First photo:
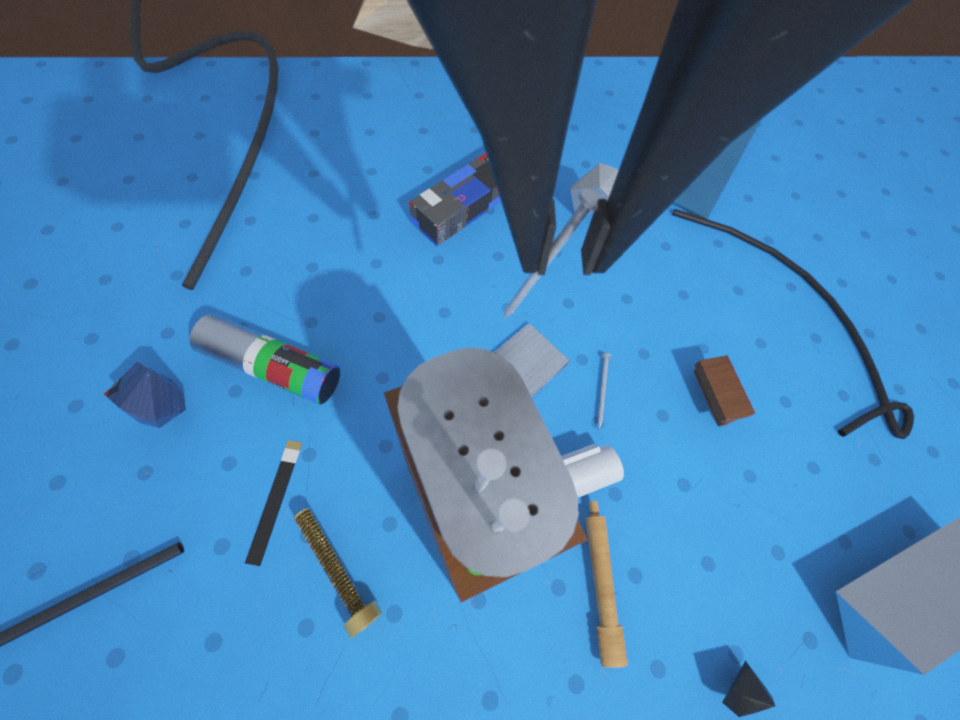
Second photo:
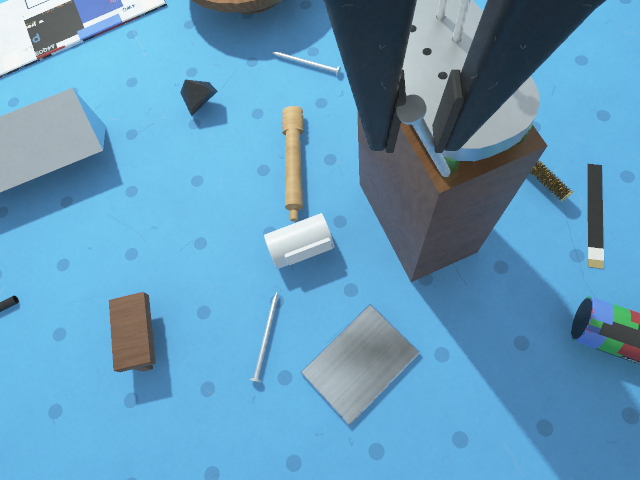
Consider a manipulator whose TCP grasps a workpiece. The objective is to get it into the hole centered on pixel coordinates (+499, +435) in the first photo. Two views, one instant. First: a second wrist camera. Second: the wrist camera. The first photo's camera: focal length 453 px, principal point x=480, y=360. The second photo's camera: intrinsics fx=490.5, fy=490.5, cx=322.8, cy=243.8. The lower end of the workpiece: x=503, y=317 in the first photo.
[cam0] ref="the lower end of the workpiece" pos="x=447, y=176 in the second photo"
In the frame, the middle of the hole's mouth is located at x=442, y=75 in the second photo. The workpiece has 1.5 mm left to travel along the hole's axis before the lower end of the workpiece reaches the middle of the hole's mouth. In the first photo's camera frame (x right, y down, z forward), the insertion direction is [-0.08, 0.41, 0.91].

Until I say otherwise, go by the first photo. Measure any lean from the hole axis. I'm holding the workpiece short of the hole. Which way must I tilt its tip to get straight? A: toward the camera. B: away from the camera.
B
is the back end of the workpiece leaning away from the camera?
yes
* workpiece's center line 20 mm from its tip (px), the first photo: x=538, y=270
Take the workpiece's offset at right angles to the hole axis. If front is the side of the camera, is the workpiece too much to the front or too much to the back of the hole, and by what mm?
Too much to the back, 31.9 mm.
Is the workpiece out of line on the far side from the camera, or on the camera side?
On the far side from the camera, 31.9 mm.
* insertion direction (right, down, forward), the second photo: [0.08, 0.34, 0.94]
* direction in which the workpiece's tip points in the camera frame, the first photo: [-0.39, 0.51, 0.77]
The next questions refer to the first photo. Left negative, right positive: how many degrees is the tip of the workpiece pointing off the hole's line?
-14.6°
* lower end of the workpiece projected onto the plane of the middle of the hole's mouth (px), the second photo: x=446, y=179
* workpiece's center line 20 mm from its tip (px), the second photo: x=433, y=150
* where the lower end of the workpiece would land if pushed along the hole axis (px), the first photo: x=502, y=320
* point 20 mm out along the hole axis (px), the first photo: x=510, y=411
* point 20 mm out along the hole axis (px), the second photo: x=454, y=22
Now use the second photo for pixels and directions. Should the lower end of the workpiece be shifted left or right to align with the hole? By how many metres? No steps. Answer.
0.0082 m left
